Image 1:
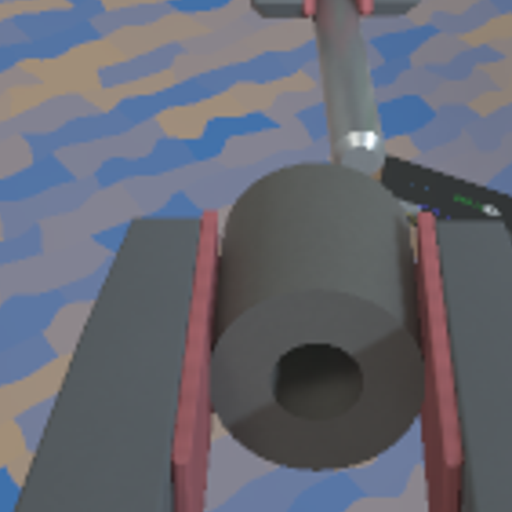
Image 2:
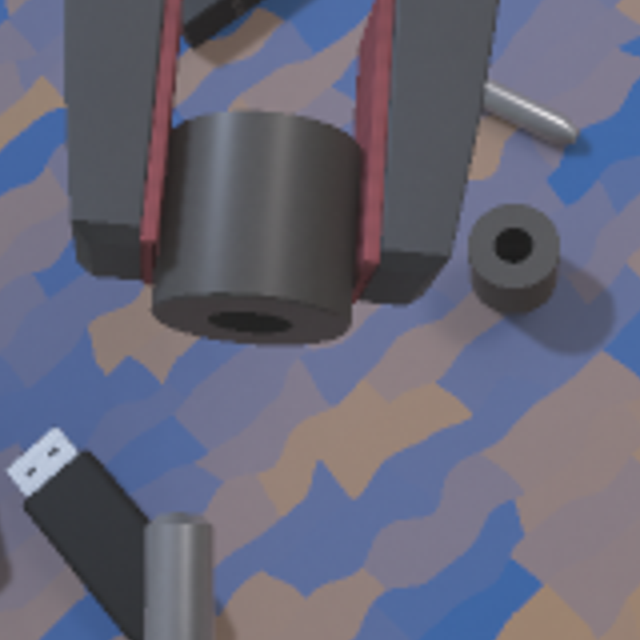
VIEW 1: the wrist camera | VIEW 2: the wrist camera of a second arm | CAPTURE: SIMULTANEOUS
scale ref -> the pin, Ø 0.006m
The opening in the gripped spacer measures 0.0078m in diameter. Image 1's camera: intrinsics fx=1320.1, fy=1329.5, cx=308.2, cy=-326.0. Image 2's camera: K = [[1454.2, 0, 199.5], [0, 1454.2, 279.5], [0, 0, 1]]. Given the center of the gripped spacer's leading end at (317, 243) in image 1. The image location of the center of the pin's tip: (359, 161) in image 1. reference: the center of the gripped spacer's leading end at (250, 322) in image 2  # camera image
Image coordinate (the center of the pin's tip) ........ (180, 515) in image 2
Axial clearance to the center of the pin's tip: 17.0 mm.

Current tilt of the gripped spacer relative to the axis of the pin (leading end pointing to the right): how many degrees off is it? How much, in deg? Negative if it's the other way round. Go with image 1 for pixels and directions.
4.2

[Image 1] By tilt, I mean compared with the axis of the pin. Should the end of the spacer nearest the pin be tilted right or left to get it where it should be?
left

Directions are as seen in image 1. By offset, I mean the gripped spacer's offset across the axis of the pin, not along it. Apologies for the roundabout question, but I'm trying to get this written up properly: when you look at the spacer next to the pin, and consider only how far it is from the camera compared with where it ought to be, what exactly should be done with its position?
Move it farther from the camera

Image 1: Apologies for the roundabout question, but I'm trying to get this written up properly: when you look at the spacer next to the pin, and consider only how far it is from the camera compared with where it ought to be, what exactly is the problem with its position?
It's too close to the camera

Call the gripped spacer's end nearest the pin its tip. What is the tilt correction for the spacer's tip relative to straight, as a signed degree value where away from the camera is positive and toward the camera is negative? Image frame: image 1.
-2.1°
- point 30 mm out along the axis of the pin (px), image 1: (396, 381)
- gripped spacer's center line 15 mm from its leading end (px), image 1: (317, 363)
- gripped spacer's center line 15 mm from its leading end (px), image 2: (263, 167)
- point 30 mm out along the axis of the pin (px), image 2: (184, 201)
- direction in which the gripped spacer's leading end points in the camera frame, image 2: [-0.09, 0.96, -0.26]
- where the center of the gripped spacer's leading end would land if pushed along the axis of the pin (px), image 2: (250, 511)
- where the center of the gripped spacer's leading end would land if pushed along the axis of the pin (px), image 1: (305, 132)

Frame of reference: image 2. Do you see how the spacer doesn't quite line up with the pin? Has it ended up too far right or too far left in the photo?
It's ended up too far right.
